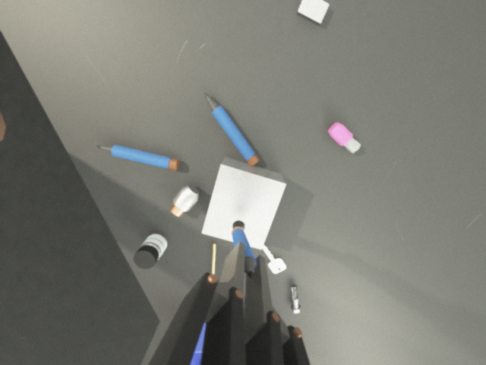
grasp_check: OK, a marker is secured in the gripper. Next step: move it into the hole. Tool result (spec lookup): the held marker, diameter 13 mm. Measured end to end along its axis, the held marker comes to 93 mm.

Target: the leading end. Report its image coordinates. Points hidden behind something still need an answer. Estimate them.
(237, 232)
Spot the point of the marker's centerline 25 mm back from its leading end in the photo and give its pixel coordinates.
(240, 240)
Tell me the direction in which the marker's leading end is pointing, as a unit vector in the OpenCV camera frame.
[-0.15, -0.09, 0.99]
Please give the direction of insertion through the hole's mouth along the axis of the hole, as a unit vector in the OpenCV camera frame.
[0.01, -0.31, 0.95]
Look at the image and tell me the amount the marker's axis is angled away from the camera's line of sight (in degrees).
18
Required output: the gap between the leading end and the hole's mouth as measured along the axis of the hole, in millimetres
23.8
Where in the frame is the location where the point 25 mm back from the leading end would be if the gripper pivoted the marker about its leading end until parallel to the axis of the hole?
(236, 246)
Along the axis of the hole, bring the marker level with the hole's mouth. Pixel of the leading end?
(239, 221)
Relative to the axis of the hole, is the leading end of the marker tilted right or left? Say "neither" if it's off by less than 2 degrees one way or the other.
left
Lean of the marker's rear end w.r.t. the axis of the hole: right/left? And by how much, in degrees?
7 degrees right
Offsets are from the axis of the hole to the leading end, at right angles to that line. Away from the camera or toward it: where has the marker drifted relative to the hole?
Toward it
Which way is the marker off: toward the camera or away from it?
Toward the camera, 5.8 mm.
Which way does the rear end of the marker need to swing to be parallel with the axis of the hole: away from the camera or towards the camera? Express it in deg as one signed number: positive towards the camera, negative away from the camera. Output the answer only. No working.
-14
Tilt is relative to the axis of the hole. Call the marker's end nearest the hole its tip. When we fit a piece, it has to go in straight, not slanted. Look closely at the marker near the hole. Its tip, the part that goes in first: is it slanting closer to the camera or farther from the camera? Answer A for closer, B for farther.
B
